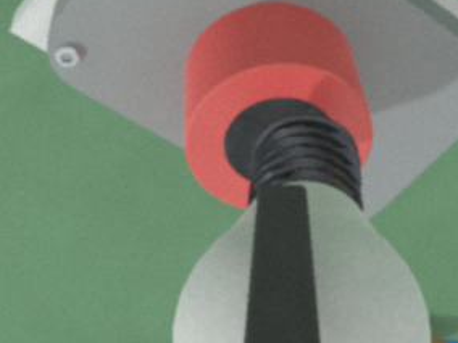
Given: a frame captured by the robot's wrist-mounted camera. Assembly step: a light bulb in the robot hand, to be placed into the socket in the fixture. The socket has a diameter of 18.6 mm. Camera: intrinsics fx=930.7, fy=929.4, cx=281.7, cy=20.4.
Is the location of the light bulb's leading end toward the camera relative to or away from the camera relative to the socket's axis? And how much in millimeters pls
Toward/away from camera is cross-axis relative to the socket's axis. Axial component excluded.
Toward, 3.1 mm
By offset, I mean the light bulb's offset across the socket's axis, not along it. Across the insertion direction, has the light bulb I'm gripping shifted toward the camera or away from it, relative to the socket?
It has shifted toward the camera.
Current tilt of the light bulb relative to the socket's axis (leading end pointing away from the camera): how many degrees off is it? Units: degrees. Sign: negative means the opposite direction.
4
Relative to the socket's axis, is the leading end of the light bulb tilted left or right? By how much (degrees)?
Right, 7°
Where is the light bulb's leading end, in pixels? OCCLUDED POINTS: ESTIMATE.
(306, 155)
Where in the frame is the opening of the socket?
(280, 143)
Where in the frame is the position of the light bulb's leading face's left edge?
(257, 160)
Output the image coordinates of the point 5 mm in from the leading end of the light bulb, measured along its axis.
(305, 175)
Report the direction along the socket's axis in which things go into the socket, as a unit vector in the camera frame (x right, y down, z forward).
[-0.09, -0.52, 0.85]
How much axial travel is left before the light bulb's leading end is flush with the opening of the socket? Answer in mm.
8.0 mm
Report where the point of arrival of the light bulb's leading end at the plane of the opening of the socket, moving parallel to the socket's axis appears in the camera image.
(300, 124)
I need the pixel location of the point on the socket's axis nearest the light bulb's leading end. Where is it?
(284, 175)
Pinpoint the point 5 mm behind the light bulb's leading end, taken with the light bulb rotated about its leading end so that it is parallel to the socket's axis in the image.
(310, 176)
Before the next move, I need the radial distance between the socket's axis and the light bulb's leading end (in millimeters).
4.9 mm
